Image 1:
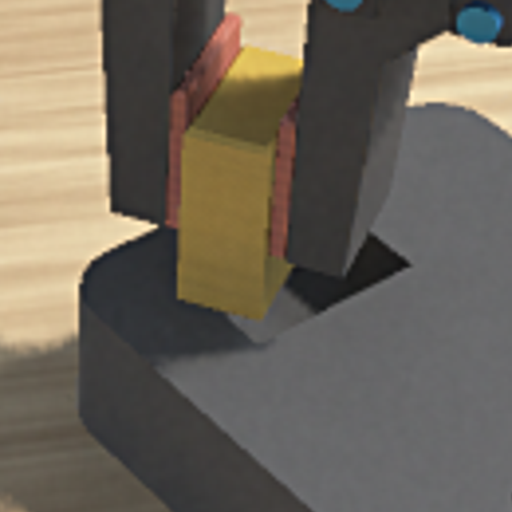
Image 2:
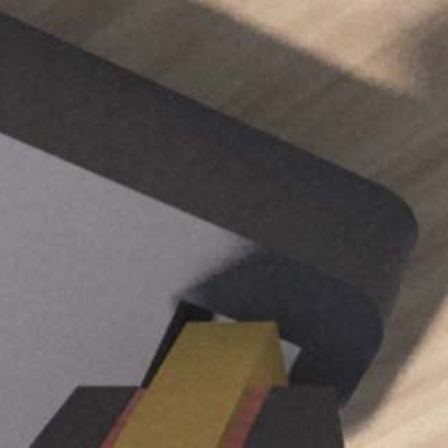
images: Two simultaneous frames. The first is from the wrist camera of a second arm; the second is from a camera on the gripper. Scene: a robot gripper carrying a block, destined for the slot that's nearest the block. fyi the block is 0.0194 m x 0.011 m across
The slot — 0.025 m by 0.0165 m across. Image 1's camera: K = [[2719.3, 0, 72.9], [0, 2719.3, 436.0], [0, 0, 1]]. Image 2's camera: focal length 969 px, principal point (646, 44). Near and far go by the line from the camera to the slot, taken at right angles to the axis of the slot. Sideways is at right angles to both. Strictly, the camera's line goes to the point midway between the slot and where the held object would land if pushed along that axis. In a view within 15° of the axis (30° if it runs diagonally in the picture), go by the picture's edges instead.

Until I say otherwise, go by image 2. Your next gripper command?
Turn the block 30° clockwise, as seen from its back end. Shift the block 3 mm to the left and 5 mm away from the viewer. Then push it straight in.
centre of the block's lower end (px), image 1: (246, 267)
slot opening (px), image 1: (293, 268)
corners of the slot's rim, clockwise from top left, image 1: (174, 272), (327, 196), (413, 265), (258, 344)
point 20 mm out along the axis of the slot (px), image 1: (305, 142)
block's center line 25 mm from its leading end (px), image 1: (256, 105)
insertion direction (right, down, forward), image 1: [-0.01, 0.71, 0.70]
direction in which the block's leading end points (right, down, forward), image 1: [0.00, 0.72, 0.69]
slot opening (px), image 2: (211, 389)
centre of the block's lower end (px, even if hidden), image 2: (247, 376)
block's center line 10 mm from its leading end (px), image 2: (217, 437)
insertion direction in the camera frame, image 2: [0.00, -0.42, 0.91]
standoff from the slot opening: 0 mm
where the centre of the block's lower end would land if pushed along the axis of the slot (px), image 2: (248, 374)
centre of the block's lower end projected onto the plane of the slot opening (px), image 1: (246, 269)
